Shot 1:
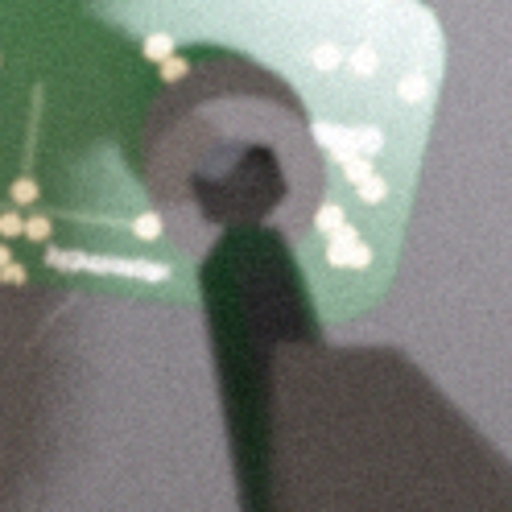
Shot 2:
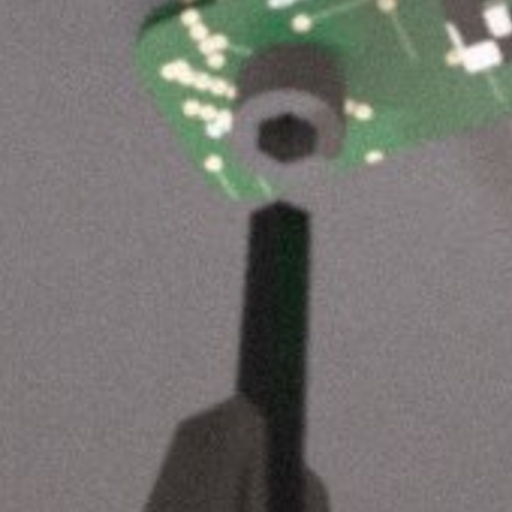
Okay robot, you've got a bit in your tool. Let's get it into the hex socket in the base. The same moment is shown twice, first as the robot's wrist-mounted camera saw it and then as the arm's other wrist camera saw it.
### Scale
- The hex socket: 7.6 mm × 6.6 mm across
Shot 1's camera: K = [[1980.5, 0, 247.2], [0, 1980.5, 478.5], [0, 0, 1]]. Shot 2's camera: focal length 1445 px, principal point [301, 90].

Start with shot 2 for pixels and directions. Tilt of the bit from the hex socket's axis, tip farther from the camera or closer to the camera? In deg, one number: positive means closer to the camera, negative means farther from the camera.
1
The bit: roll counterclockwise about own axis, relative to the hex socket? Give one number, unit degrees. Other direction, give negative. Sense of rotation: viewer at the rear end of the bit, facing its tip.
8
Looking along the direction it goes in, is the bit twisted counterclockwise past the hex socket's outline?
Yes.
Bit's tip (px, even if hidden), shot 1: [249, 268]
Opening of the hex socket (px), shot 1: [238, 184]
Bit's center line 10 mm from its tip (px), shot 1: [264, 327]
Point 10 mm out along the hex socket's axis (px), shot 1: [250, 235]
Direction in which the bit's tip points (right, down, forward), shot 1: [-0.09, -0.45, 0.89]
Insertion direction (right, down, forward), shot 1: [-0.09, -0.47, 0.88]
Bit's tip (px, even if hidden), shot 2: [281, 222]
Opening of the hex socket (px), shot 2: [286, 138]
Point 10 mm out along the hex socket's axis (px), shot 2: [281, 196]
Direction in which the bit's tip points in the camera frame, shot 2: [0.03, -0.59, 0.81]
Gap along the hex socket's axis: 14.8 mm
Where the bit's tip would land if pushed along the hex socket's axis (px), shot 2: [288, 134]
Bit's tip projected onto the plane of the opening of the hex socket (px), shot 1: [231, 189]
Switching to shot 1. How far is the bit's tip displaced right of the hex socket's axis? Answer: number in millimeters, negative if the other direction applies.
-0.6
